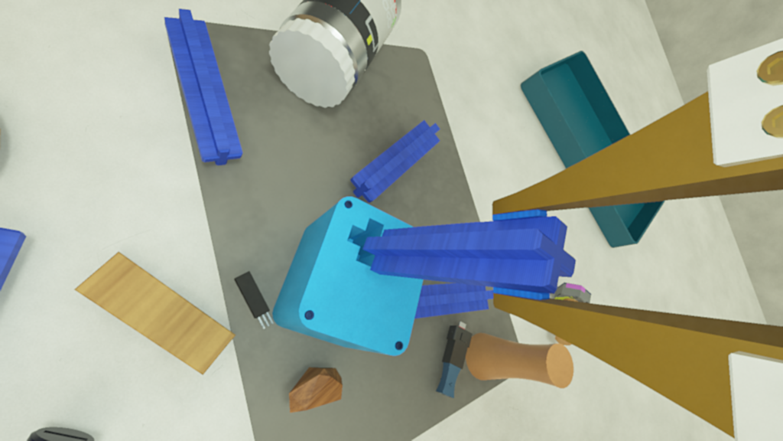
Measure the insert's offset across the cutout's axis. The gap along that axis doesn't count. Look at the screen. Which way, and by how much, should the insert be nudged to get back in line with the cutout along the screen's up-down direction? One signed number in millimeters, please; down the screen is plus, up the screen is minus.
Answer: -6.6 mm
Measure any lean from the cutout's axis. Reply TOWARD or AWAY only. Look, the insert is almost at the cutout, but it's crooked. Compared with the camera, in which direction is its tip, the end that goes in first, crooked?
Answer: TOWARD
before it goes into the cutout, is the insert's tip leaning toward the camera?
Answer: yes
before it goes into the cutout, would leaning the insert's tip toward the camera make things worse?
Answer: yes
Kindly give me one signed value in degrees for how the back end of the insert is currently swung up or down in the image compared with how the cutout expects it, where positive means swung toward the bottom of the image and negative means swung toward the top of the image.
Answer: +11°
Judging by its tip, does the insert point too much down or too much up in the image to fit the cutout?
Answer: up
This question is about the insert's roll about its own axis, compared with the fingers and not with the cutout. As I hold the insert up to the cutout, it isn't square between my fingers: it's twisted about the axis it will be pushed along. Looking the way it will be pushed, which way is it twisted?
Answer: Clockwise
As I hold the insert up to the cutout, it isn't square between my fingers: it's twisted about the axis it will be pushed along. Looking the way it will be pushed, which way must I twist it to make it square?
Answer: Counterclockwise
